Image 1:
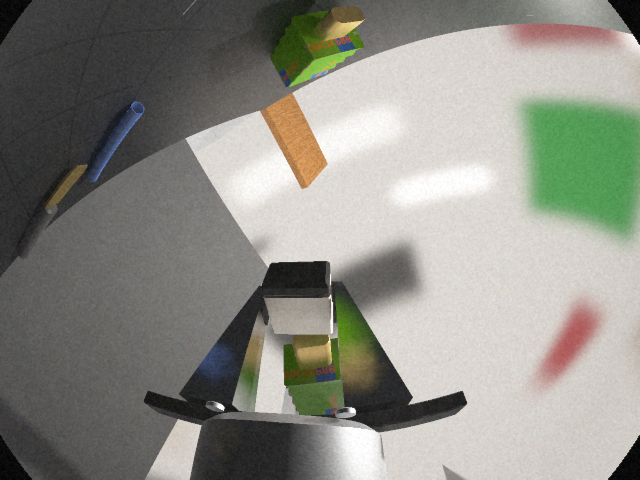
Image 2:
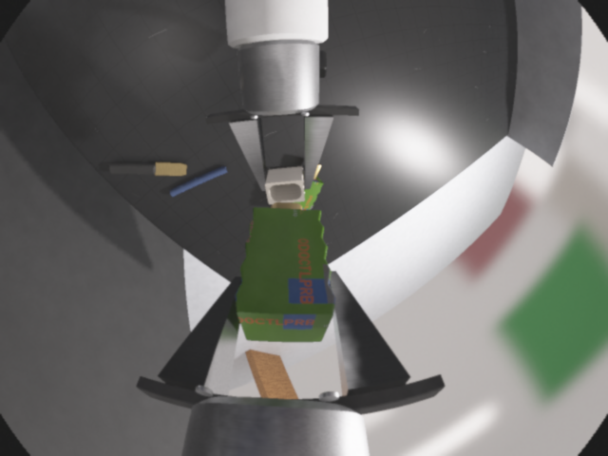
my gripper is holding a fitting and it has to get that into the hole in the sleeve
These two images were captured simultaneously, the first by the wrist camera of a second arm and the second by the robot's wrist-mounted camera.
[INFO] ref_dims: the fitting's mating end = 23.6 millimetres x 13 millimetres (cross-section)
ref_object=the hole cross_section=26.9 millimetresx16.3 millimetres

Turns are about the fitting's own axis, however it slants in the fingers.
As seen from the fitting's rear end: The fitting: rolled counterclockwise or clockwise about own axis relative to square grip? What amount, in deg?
Clockwise, 9.5°
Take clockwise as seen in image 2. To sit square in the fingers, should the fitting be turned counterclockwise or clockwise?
Counterclockwise
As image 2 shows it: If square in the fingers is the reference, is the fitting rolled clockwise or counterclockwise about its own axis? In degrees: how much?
Clockwise, 9.5°
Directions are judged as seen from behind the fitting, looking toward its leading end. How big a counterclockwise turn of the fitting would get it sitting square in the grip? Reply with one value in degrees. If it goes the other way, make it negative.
9.5
